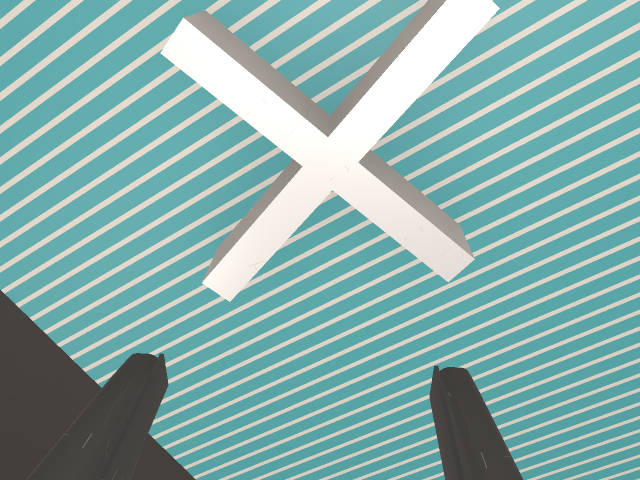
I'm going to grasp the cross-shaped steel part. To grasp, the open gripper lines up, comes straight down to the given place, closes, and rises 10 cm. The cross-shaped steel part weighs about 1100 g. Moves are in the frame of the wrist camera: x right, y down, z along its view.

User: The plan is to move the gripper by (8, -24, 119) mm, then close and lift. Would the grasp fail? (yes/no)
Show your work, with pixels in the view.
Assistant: Open fingertips: (259, 251) and (392, 256)
Their height above the table: 18 mm
Way in: a finger hits the cross-shaped steel part at (254, 274).
Answer: yes

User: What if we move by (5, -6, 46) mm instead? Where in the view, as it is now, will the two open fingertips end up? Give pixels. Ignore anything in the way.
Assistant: (225, 315) and (416, 323)

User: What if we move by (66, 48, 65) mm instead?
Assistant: (409, 460) and (583, 469)

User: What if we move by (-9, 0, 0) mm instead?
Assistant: (128, 369) and (392, 381)

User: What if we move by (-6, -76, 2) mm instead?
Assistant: (145, 38) and (404, 45)

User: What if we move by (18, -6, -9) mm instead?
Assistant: (241, 349) and (528, 362)
